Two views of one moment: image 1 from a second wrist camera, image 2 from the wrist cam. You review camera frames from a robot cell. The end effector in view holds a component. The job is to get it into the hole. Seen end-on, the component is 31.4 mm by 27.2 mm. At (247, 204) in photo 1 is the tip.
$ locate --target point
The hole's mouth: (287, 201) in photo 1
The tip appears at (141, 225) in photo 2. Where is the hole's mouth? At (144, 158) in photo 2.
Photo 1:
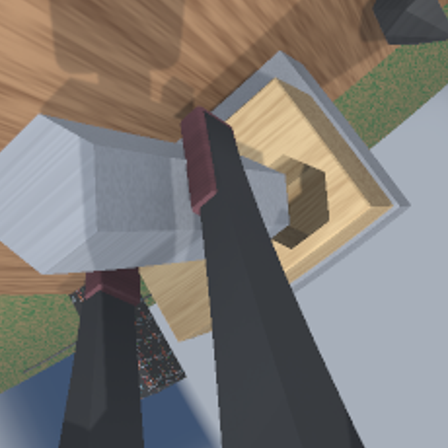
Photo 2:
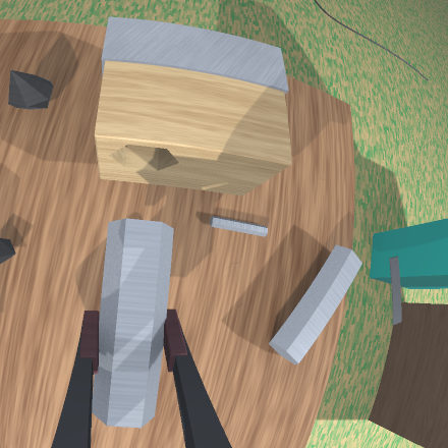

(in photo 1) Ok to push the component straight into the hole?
Yes. It's lined up and straight, so push it straight in.
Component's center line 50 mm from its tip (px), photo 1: (163, 201)
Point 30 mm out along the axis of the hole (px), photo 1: (254, 200)
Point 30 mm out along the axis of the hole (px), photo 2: (139, 216)
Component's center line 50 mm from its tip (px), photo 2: (131, 330)
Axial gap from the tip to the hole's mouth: 34 mm
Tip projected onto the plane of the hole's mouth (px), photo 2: (146, 158)
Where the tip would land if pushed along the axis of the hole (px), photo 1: (285, 204)

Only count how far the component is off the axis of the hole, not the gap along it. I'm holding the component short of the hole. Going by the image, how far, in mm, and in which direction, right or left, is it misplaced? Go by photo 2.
1 mm, right

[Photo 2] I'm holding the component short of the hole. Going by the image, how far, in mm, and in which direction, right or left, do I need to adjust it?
1 mm, left

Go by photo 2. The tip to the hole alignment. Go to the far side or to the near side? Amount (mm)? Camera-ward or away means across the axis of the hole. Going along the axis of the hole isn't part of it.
0 mm
